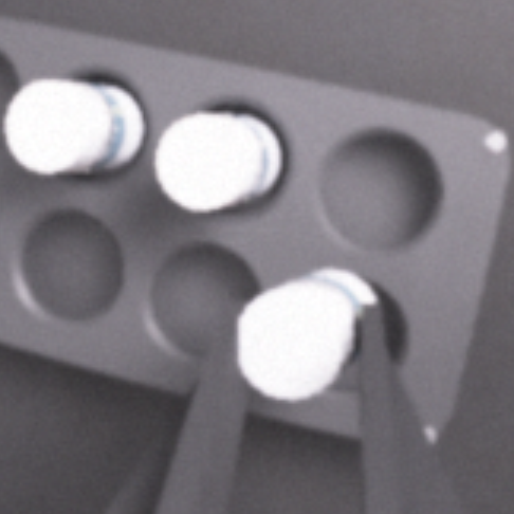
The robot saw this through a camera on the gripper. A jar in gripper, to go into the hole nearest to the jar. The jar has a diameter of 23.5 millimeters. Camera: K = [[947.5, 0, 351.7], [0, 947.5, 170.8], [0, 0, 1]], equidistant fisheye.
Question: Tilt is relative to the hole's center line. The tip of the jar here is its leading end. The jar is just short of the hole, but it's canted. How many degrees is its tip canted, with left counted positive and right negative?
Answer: -5°

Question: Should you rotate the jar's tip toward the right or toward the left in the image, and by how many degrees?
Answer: Toward the left, 5°

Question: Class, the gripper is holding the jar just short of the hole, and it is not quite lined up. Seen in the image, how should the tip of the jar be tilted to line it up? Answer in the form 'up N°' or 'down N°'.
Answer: up 3°

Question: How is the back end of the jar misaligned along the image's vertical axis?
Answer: Tilted up

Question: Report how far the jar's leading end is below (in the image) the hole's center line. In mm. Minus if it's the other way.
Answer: -11

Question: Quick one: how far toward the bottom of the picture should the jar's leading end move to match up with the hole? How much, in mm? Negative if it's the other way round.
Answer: 11

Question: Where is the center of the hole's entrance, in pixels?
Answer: (345, 338)

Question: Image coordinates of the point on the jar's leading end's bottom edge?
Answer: (333, 354)

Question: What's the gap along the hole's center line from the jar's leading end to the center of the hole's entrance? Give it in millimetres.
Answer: Unclear when looking along the axis: about 1 to 29 mm. A side view would help.

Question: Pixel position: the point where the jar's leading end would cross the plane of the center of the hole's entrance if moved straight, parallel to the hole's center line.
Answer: (342, 301)

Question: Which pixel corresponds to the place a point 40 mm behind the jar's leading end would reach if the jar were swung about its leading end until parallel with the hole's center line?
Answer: (314, 351)
